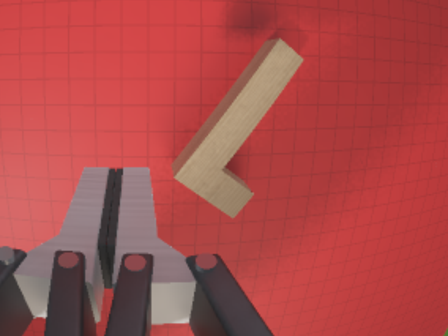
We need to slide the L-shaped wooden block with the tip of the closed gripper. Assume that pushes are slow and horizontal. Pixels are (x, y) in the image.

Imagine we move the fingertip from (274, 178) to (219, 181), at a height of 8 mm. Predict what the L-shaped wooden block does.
It slides, and turns clockwise by about 30° (seen from above).
